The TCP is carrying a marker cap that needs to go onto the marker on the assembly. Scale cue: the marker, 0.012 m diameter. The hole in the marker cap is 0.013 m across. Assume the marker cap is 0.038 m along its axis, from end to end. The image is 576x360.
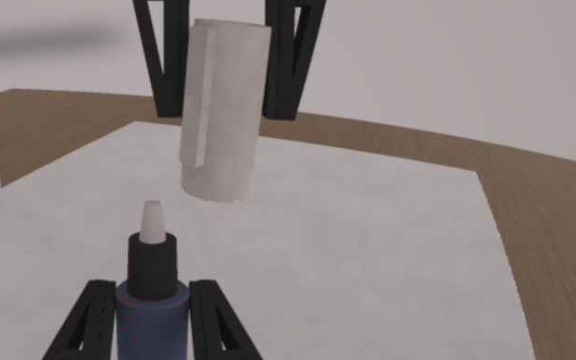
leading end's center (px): (215, 188)
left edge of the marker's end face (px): (144, 202)
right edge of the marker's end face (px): (160, 202)
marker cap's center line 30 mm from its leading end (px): (229, 59)
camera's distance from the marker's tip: 10.5 cm
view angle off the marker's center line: 73°
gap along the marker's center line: 1.4 mm
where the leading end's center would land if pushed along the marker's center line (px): (214, 193)
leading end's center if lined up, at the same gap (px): (152, 196)
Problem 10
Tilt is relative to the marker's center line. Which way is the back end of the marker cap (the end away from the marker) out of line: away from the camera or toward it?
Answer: Toward it
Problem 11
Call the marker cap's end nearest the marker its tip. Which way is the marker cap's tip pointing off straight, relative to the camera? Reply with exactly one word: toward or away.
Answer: away
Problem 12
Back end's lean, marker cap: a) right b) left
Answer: a
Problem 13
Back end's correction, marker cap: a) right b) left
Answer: b
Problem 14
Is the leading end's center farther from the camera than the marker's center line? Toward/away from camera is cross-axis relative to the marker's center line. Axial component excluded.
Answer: yes
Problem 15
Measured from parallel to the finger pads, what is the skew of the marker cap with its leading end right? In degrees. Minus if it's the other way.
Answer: -3
